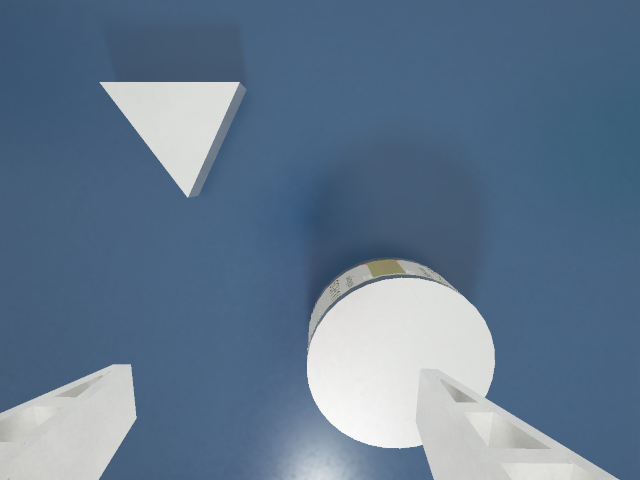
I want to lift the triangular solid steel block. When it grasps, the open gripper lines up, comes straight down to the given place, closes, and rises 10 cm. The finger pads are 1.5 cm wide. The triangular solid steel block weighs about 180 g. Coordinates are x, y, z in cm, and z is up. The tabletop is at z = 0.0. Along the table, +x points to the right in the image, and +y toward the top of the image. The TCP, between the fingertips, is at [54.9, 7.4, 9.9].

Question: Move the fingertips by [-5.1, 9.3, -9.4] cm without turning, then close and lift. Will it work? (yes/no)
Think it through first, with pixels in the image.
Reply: Open fingertips: [106, 84] and [262, 87]
Their height above the table: 0.5 cm
Way in: clear.
The fingers overlap it by 1.0 cm from their tips.
Width at the pads: 6.0 cm
Once gripped, the pads press on it head-on.
Weight: about 180 g
Center of mass: [182, 124], 1.5 cm horizontally from the middle of where it's gripped
The pads can hold that.
Answer: yes

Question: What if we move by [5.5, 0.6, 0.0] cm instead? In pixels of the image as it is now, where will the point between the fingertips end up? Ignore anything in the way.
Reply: [494, 371]

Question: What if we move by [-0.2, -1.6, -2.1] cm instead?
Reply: [280, 395]

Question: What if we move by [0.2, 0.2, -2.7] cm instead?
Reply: [292, 336]
